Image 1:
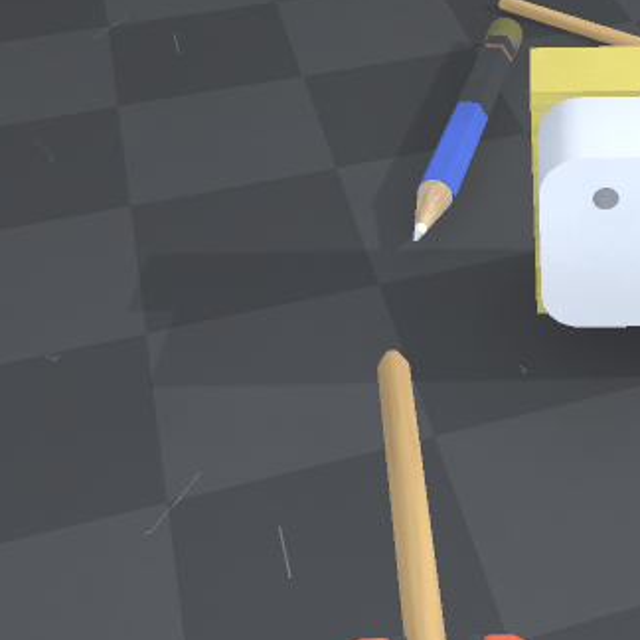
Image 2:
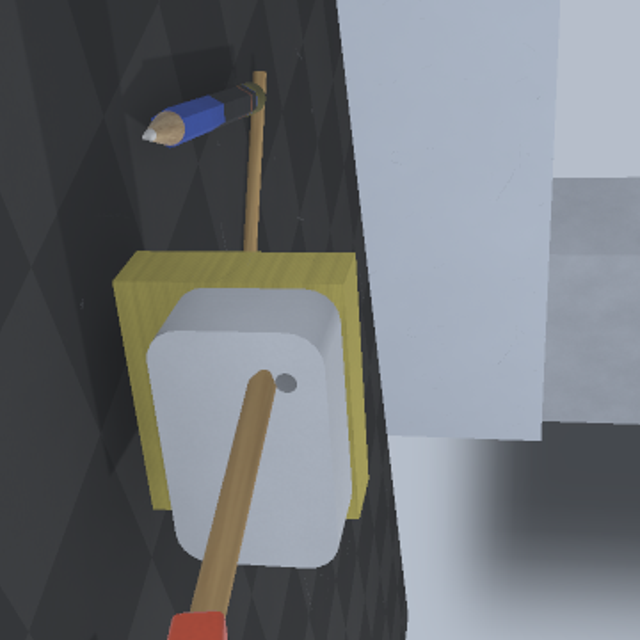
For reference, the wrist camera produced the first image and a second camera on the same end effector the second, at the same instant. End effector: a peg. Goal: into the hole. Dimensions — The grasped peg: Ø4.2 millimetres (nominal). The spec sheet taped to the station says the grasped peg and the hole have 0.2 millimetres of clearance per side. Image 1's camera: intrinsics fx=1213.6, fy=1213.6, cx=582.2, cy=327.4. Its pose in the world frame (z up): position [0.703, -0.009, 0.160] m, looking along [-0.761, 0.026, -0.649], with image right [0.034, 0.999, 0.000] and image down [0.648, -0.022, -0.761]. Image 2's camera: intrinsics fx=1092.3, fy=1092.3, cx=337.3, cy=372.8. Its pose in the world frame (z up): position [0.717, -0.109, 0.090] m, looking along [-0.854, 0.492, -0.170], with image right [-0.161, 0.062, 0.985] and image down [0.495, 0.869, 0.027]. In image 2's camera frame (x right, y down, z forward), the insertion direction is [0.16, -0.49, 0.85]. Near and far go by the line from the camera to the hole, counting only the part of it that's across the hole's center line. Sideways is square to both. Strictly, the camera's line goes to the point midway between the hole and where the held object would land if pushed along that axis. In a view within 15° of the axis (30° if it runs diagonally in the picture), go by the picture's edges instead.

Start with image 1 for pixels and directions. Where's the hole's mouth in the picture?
[605, 198]
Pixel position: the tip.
[392, 356]
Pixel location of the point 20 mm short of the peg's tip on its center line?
[403, 458]
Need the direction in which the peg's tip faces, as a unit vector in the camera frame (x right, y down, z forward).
[-0.19, -0.60, 0.78]
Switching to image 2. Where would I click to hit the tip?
[264, 375]
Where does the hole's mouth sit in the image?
[286, 383]
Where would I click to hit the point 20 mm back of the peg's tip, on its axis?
[242, 469]
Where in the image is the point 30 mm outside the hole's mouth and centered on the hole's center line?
[252, 467]
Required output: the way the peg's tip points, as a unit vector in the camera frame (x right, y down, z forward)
[0.10, -0.63, 0.77]
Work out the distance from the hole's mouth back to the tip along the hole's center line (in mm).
51
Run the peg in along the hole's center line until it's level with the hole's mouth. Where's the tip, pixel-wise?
[323, 240]
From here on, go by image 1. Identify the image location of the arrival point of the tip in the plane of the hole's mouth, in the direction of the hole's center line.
[418, 152]
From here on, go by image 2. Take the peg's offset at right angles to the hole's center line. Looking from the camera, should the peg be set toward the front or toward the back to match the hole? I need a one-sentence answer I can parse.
It should be set toward the back.
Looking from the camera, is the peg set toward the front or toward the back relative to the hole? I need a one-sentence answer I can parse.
It is set toward the front.
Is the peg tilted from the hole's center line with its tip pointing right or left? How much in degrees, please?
6.5° left
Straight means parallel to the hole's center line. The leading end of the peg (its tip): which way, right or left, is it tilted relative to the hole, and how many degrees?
Left, 6.5°
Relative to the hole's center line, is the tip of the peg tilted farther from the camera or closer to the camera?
closer
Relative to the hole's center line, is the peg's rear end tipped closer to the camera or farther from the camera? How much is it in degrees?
7.2° farther
